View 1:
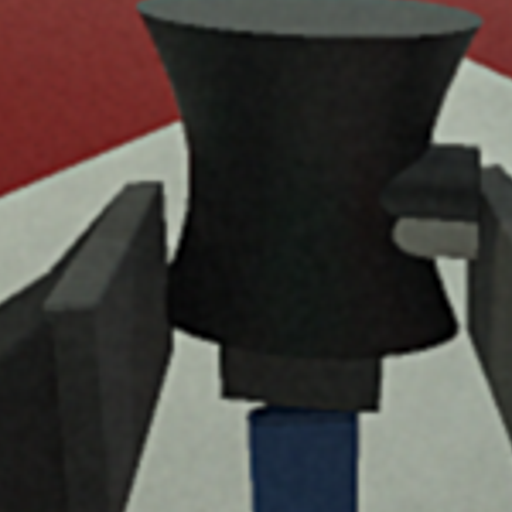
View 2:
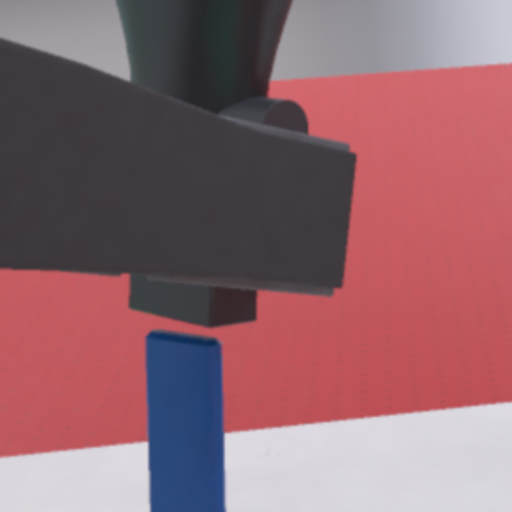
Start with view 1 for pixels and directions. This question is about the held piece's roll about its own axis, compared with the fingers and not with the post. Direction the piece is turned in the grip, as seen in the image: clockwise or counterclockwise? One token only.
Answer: clockwise
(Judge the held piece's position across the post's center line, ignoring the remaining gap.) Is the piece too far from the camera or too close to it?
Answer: Too far from the camera, by 2.1 mm.
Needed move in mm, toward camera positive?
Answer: 2.1 mm
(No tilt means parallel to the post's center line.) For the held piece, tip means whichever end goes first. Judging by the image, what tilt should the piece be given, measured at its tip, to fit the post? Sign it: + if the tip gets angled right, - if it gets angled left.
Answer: 1.5°
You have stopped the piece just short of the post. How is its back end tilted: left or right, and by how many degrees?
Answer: Right, 1.5°
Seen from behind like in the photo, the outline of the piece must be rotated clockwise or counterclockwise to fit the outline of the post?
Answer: counterclockwise
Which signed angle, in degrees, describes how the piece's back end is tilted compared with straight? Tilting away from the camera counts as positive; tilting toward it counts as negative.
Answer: +2.7°
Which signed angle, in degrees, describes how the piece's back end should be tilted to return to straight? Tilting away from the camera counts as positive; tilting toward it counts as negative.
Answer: -2.7°
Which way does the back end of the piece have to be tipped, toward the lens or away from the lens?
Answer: Toward the lens
